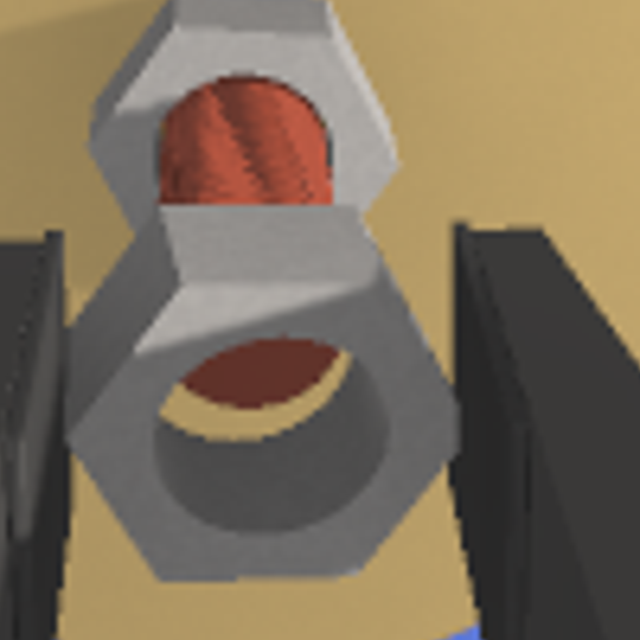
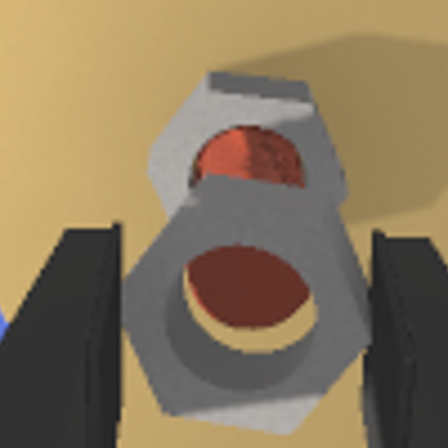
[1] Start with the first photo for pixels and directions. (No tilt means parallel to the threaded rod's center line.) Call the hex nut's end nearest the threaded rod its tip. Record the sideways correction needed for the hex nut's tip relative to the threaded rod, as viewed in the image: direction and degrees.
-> Right, 8°
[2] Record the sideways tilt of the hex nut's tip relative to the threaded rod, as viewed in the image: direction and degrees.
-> Left, 8°
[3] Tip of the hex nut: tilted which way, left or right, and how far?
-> 8° to the left
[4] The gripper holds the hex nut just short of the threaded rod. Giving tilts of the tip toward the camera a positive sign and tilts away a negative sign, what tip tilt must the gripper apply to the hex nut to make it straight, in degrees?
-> -4°
